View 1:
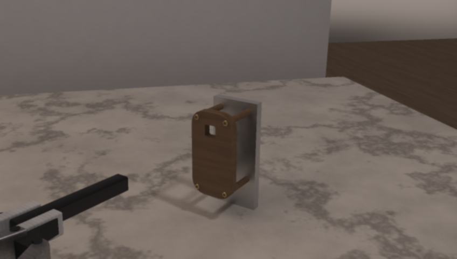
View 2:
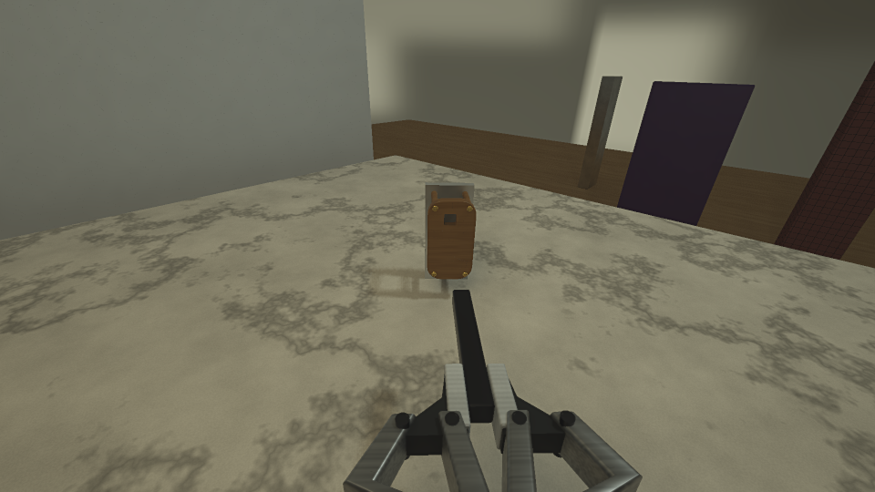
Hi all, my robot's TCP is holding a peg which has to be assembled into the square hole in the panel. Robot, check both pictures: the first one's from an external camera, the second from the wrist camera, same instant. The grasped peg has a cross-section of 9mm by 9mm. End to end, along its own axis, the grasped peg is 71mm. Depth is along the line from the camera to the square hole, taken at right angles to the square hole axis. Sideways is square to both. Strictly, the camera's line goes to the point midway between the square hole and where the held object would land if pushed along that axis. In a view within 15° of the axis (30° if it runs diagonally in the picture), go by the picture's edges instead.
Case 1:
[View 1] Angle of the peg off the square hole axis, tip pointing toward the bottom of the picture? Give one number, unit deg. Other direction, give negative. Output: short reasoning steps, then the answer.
Tip at x=123, y=181
30 mm back along its center line: x=83, y=199
If it were straight, that would be at x=83, y=202
The difference has a component of 2.2 px toward the top of the picture
At about 1.87 px/mm, that's 2.2 / 1.87 = 1.2 mm
Its tail end leans asin(1.2 / 30) = 2° that way, so its tip points toward the bottom of the picture
Answer: 2
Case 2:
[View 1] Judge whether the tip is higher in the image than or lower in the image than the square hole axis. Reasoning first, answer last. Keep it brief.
Tip at x=123, y=181, square hole at x=209, y=131
Gap along the axis ≈ 89.4 mm
Pushed straight in, it lands at x=209, y=137
Its miss has a component of 5.6 px toward the bottom of the picture
Scale that way ≈ 1.37 px/mm
Offset = 5.6 / 1.37 = 4.1 mm
Answer: Lower
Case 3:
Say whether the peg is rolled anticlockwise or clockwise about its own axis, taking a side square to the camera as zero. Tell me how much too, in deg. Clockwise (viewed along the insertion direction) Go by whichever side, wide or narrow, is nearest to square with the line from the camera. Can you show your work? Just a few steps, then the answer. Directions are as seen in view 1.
Across its tip, its midline runs from x=123, y=175 to x=123, y=188
Square to the camera, that would run from x=120, y=175 to x=126, y=188
So it's rolled about 31° clockwise
Answer: Clockwise, 31 degrees
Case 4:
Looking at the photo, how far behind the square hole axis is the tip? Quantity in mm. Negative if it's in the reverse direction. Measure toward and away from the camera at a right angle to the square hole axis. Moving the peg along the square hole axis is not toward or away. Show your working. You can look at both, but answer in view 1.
View 1: tip at x=123, y=181, square hole at x=209, y=131
View 2: tip at x=460, y=296, square hole at x=450, y=219
Let g be the gap along the axis, d the offset away from view 1's camera, and s the offset downward in view 1
s ≈ 4.1 mm
In view 1 it looks 58.4 mm out along the axis: 0.63 g + 0.78 d - 0.01 s = 58.4
In view 2 it looks -1.0 mm across the axis (right is positive): -0.93 d + 0.37 s = -1.0
Solving: g = 89.4 mm, d = 2.7 mm
Answer: 2.7
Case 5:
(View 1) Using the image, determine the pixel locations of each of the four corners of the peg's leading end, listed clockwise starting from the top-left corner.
x=118, y=174, x=128, y=177, x=128, y=189, x=118, y=186
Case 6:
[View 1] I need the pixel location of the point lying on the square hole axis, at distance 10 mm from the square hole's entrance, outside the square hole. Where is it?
x=201, y=135
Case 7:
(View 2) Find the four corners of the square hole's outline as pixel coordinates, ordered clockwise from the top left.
x=444, y=213, x=456, y=214, x=456, y=225, x=443, y=225
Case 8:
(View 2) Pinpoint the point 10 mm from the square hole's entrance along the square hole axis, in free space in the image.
x=451, y=225
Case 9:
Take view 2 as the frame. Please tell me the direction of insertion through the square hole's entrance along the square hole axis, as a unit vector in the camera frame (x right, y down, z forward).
[-0.03, -0.48, 0.88]
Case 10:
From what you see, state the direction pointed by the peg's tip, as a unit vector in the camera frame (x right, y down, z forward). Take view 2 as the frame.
[-0.03, -0.44, 0.90]
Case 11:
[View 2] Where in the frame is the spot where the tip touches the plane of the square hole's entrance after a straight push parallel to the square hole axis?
x=449, y=225
